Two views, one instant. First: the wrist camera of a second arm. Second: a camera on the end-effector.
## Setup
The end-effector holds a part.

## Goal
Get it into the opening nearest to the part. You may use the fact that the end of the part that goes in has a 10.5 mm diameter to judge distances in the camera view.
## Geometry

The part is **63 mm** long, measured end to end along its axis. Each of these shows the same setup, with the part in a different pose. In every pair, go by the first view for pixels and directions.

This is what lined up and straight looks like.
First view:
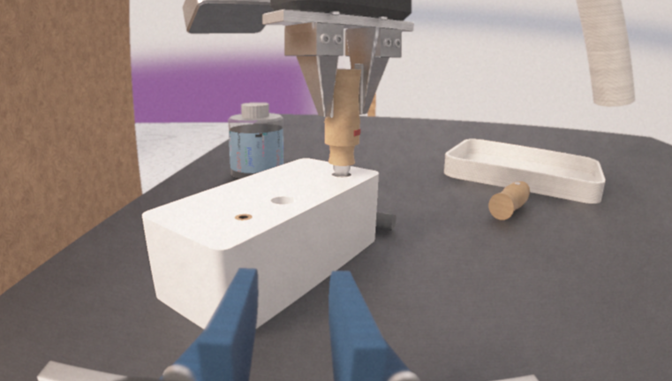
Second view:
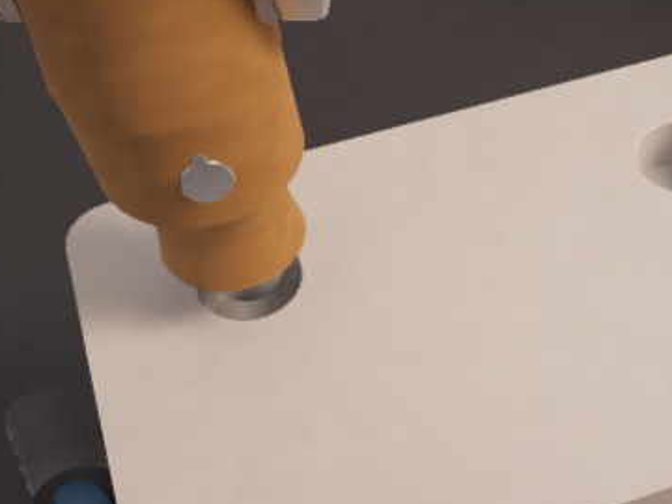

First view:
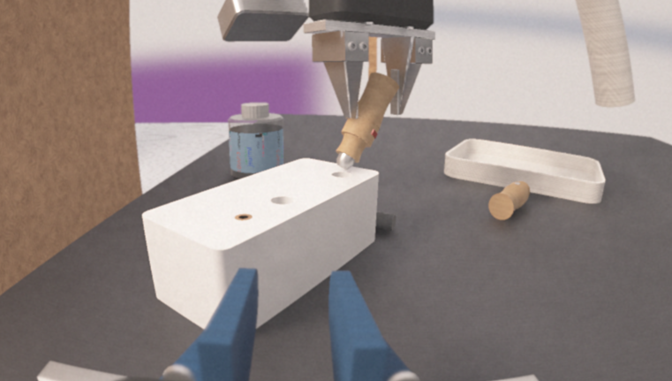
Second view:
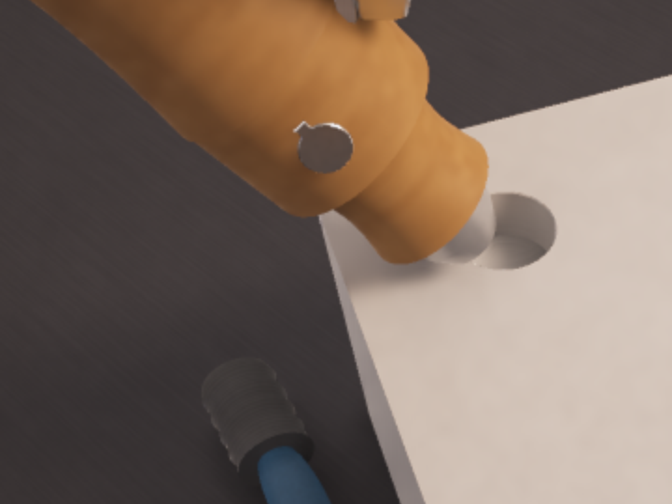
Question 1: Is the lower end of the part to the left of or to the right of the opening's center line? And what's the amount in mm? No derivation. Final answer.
Right, 0.3 mm
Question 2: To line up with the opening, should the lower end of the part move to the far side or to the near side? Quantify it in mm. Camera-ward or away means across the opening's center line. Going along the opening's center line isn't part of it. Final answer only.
Near side, 5.3 mm
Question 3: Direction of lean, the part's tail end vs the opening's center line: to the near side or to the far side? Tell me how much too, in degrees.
Far side, 25°

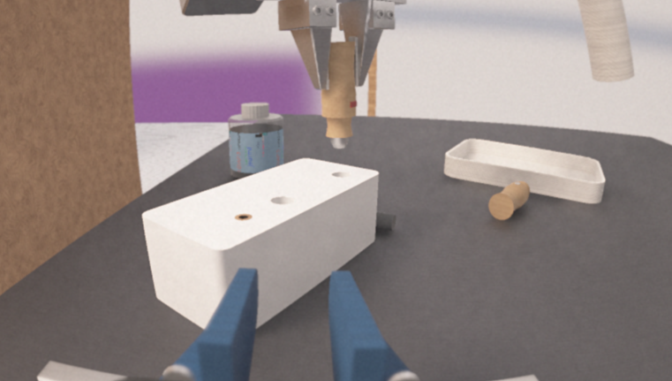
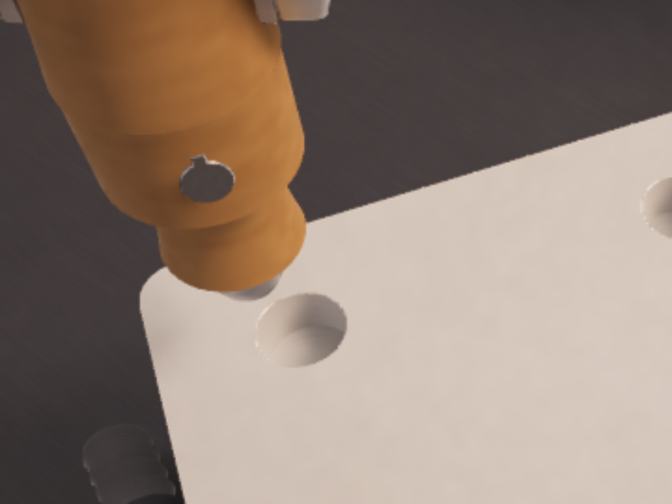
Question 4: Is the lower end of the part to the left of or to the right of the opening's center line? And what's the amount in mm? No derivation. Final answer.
Left, 1.5 mm
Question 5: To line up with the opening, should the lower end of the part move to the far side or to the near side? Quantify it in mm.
Near side, 4.6 mm
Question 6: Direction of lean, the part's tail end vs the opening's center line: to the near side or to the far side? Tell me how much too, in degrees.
Near side, 1°

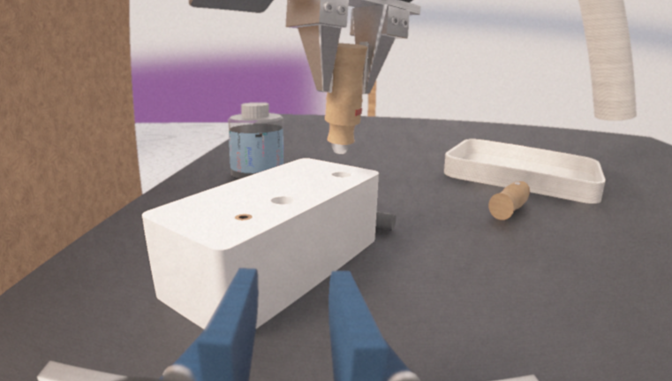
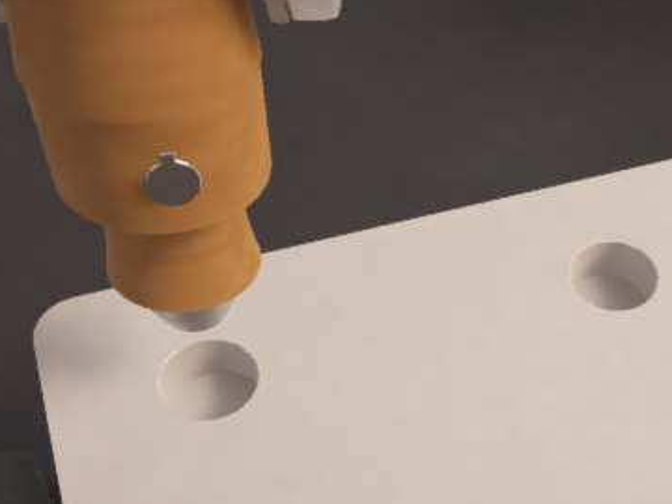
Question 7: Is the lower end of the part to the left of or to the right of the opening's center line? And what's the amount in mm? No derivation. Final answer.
Left, 1.2 mm
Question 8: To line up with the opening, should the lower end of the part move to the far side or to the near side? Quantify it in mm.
Far side, 0.8 mm
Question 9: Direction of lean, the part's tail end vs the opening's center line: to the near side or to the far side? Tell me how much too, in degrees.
Near side, 8°

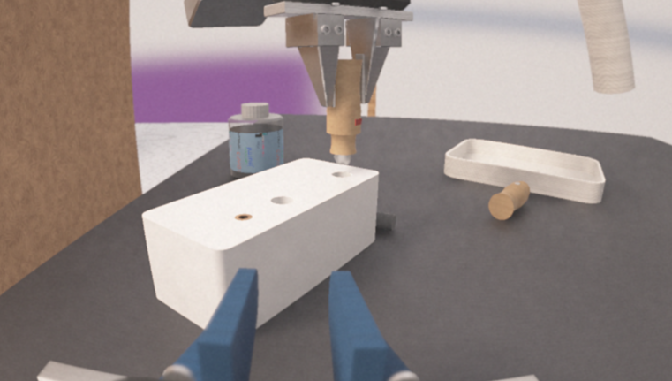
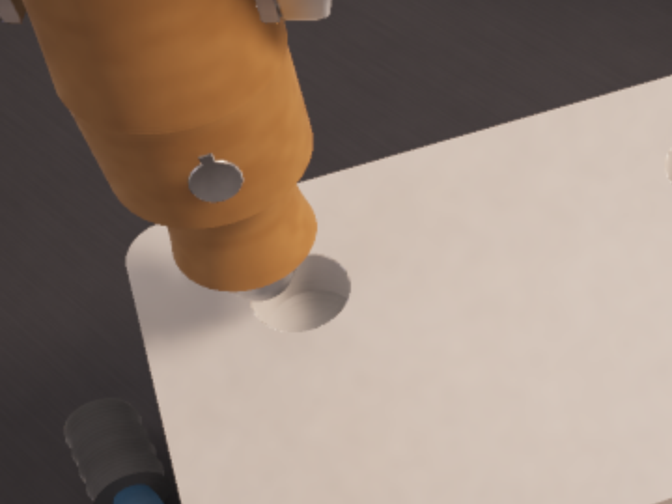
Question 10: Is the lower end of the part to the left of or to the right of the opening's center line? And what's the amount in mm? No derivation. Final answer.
Right, 0.8 mm
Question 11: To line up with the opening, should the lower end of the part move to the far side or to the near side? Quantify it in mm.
Near side, 3.8 mm
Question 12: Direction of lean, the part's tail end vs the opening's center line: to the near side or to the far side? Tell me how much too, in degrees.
0°

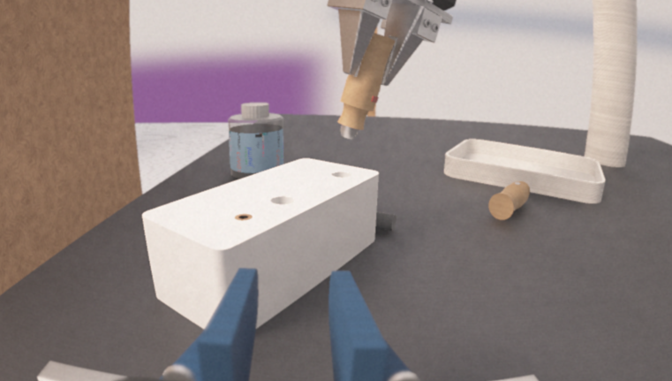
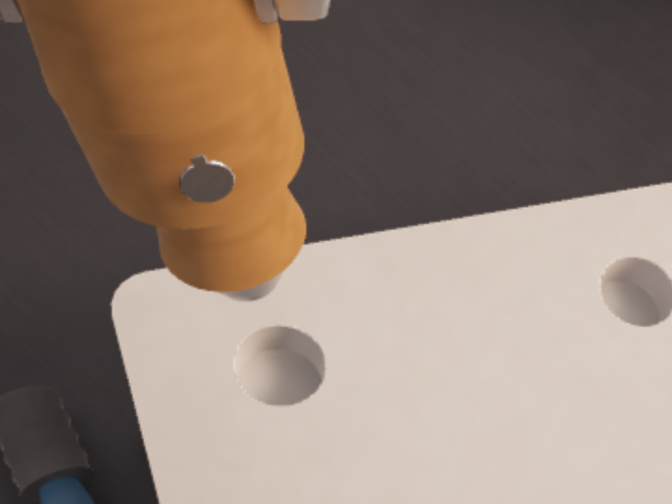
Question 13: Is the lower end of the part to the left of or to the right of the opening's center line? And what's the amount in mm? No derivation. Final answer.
Right, 2.9 mm
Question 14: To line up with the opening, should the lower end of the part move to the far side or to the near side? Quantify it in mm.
Near side, 2.3 mm
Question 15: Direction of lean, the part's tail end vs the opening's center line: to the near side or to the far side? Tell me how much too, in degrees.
Far side, 2°
